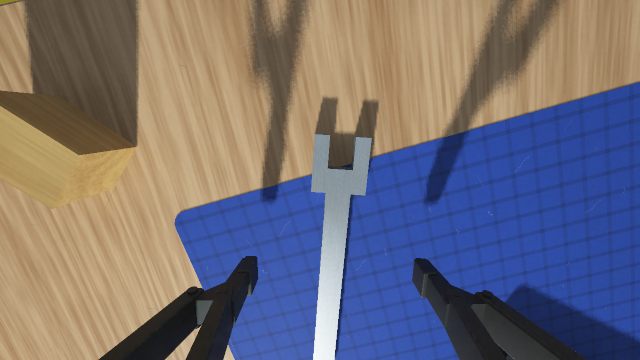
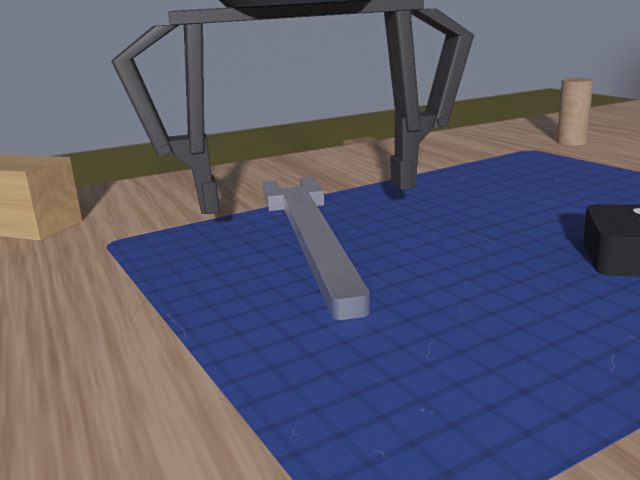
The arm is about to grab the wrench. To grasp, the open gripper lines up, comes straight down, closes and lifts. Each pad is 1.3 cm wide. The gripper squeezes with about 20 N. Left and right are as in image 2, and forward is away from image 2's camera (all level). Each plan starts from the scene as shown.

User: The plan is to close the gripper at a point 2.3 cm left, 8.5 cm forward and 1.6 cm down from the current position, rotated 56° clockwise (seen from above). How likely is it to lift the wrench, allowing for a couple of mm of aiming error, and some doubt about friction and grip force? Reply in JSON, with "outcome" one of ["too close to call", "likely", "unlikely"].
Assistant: {"outcome": "unlikely"}

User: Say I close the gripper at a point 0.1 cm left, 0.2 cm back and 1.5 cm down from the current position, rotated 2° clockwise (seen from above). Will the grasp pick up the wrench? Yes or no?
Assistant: Yes

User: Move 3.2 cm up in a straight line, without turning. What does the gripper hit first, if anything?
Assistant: Nothing

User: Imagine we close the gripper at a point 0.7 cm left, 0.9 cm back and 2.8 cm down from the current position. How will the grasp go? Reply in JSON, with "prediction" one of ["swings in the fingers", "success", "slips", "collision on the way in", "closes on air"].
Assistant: {"prediction": "collision on the way in"}

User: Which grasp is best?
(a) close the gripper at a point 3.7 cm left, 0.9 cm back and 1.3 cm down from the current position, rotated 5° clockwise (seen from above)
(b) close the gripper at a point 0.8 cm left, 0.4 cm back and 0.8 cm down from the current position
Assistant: (a)

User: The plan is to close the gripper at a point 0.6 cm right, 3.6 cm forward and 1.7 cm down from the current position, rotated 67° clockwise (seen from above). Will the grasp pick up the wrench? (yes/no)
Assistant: no

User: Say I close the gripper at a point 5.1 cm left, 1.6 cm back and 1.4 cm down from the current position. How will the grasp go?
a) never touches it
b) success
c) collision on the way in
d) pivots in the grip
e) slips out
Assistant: c

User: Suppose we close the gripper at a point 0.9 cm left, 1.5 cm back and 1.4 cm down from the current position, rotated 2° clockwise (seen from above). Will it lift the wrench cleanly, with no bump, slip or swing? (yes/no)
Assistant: yes

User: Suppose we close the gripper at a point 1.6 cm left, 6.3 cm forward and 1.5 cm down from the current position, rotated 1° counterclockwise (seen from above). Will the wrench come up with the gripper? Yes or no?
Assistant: Yes

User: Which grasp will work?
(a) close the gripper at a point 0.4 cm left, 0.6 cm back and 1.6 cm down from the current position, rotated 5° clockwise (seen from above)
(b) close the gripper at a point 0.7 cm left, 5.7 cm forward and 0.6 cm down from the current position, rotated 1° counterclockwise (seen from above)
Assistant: (a)

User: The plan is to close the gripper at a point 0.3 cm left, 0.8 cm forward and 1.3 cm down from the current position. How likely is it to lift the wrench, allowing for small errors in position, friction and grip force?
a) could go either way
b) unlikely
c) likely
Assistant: a

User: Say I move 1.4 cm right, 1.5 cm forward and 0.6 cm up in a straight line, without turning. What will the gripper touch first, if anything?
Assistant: Nothing
